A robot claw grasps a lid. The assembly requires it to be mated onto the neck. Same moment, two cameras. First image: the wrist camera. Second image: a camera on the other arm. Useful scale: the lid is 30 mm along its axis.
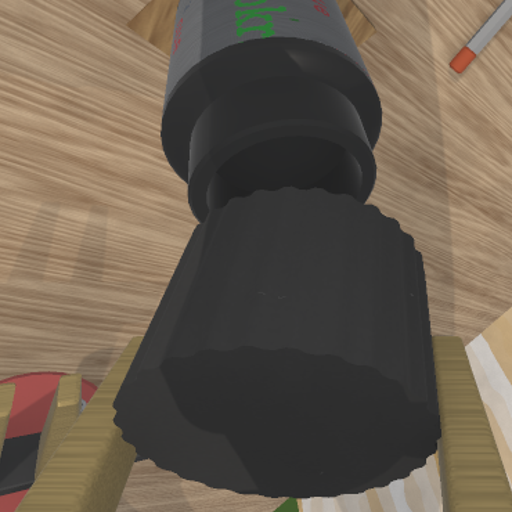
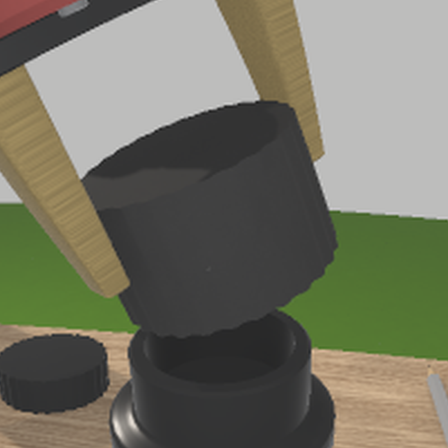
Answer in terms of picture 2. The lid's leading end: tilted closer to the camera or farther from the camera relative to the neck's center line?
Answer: Farther

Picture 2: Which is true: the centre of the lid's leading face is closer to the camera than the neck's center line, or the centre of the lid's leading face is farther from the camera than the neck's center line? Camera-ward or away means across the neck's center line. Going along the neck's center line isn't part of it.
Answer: Closer

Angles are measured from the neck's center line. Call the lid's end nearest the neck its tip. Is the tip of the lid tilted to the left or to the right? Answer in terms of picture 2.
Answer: The tip is tilted to the right.

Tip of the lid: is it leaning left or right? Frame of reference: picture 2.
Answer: Right.
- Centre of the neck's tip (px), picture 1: (288, 192)
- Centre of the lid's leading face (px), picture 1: (306, 275)
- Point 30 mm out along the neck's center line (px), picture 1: (306, 310)
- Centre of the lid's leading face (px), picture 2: (229, 268)
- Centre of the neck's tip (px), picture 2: (219, 340)
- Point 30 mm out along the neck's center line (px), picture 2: (213, 225)
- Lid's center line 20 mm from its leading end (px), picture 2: (197, 191)
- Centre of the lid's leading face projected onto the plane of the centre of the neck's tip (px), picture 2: (232, 345)
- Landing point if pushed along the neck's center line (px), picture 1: (294, 201)
